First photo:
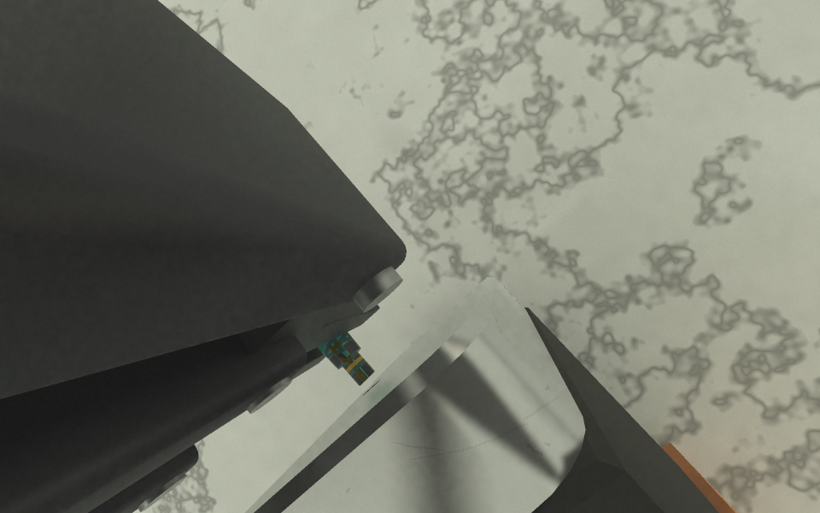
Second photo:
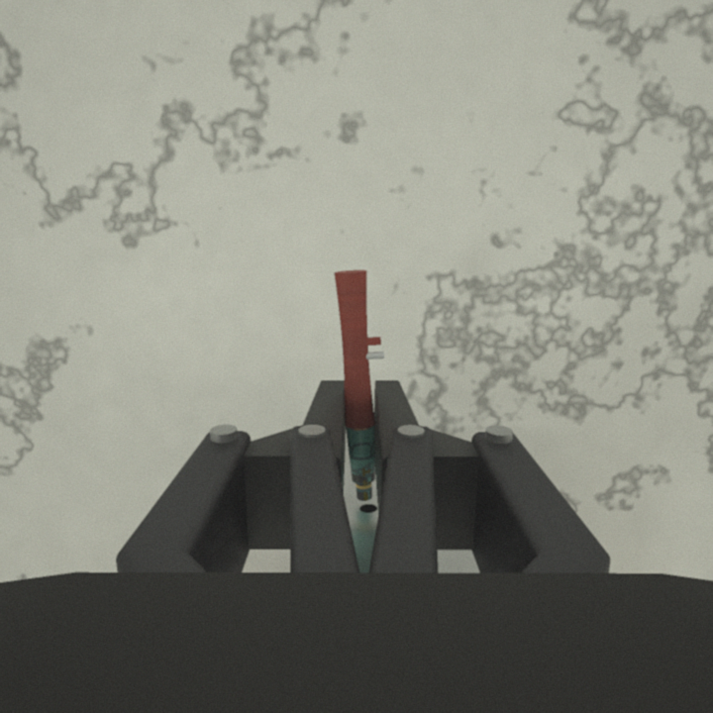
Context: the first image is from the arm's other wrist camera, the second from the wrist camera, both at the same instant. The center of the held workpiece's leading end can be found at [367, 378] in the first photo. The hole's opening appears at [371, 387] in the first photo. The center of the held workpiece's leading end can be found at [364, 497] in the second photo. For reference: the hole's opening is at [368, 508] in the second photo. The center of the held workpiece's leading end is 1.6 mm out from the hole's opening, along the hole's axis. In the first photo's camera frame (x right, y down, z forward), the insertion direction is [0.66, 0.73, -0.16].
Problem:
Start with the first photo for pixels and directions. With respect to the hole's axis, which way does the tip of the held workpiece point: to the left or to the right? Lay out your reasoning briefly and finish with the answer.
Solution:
Tip at [367, 378]
10 mm back along its center line: [331, 337]
If it were straight, that would be at [332, 336]
The difference has a component of 1.9 px to the left
At about 5.63 px/mm, that's 1.9 / 5.63 = 0.3 mm
Its rear end leans asin(0.3 / 10) = 2° that way, so its tip points to the right
Answer: right

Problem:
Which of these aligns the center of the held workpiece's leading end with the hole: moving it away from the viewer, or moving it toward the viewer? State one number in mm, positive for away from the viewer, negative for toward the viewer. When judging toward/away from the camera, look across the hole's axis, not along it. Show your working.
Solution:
The first photo: tip at [367, 378], hole at [371, 387]
The second photo: tip at [364, 497], hole at [368, 508]
Let g be the gap along the axis, d the offset away from the first photo's camera, and s the offset to the right in the first photo
s ≈ 0.4 mm
In the first photo it looks 1.7 mm out along the axis: 1.0 g + 0.03 d = 1.7
In the second photo it looks -0.9 mm across the axis (right is positive): -0.47 d + 0.88 s = -0.9
Solving: g = 1.6 mm, d = 2.7 mm
Answer: -2.7
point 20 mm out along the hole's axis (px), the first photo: [300, 301]
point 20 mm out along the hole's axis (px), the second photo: [367, 427]
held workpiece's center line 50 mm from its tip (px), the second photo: [351, 285]
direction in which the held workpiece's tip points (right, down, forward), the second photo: [0.06, 0.96, 0.27]
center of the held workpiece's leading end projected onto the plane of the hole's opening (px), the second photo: [364, 503]
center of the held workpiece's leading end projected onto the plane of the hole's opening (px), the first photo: [373, 385]
